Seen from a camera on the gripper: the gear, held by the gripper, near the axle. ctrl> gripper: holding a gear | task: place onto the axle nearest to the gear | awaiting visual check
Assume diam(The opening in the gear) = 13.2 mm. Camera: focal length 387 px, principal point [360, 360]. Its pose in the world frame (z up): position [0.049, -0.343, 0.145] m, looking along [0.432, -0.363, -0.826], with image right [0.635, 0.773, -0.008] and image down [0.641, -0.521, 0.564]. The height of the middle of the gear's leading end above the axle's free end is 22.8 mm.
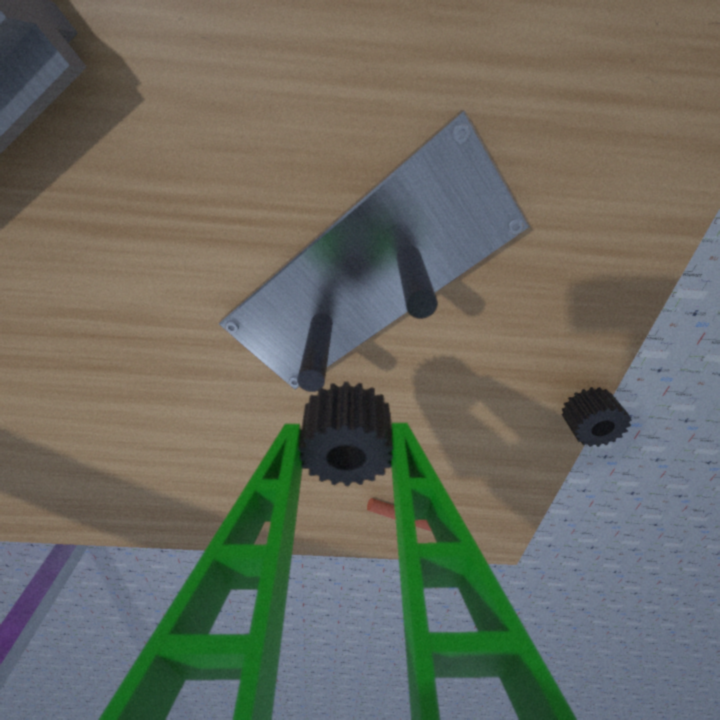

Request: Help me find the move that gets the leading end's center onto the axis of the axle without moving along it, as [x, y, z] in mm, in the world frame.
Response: [-8.1, -14.1, 0.0]
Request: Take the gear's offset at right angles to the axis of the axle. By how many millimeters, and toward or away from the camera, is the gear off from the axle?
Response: 5 mm toward the camera.
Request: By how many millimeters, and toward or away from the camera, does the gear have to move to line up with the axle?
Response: 5 mm away from the camera.
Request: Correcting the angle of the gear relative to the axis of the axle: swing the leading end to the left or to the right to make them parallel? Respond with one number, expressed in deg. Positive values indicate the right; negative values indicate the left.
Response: 1
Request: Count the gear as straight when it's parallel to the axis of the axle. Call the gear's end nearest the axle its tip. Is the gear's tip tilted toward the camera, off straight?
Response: Yes.
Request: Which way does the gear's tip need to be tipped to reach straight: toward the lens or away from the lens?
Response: Away from the lens, by 4°.
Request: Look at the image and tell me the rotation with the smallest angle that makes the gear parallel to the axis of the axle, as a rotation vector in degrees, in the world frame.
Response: [-2, -4, 0]
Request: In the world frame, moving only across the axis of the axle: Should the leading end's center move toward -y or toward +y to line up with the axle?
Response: -y
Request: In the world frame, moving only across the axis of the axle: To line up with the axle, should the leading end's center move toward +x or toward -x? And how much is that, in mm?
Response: -x, 8 mm
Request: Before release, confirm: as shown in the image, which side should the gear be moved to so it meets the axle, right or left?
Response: Left
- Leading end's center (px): [347, 413]
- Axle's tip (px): [311, 381]
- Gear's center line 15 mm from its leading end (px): [346, 446]
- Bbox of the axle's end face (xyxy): [297, 369, 324, 392]
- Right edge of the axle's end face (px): [324, 382]
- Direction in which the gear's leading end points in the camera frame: [-0.01, -0.62, 0.78]
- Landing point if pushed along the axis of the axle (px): [349, 376]
